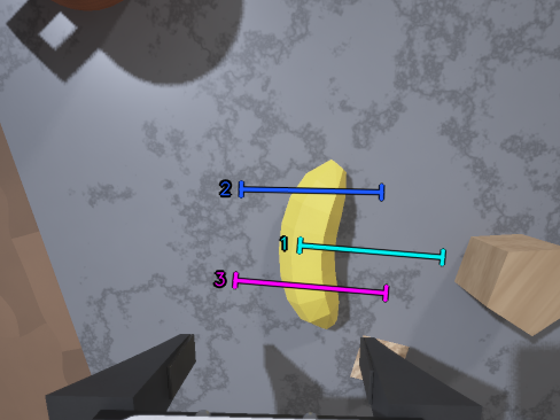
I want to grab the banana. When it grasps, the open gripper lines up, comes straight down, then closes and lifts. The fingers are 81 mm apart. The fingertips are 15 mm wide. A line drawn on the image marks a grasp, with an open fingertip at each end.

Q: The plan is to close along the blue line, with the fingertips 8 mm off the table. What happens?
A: It's held firmly, and lifts cleanly.
